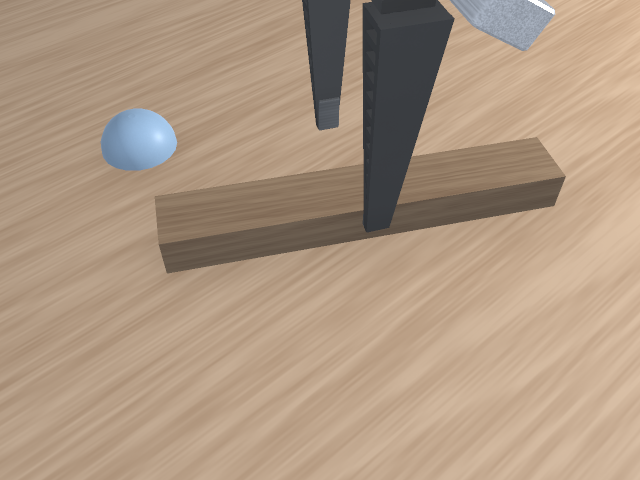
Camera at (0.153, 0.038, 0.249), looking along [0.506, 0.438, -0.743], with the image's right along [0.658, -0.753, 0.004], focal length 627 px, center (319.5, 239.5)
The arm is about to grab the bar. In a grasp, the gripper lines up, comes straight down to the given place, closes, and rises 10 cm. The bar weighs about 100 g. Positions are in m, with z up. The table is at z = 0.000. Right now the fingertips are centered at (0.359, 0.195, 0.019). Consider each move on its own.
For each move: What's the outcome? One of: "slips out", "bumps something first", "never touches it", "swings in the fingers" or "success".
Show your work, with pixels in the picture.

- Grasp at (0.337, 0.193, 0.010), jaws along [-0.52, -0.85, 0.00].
Open fingertips: (305, 159) and (349, 257)
Their height above the table: 0.010 m
Way in: clear.
The fingers overlap it by 0.012 m from their tips.
Width at the pads: 0.034 m
Once gripped, the pads press on it about 5° from head-on.
Weight: about 100 g
Center of mass: (362, 201), 0.020 m horizontally from the middle of where it's gripped
The pads can hold that.
Answer: success

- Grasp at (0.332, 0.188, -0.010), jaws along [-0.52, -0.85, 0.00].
Open fingertips: (307, 194) and (350, 294)
Their height above the table: -0.010 m
Way in: a finger hits the table at (296, 182).
Answer: bumps something first

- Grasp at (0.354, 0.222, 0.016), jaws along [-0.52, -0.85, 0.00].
Open fingertips: (288, 118) and (327, 205)
Their height above the table: 0.016 m
Way in: a finger hits the bar at (338, 195).
Answer: bumps something first
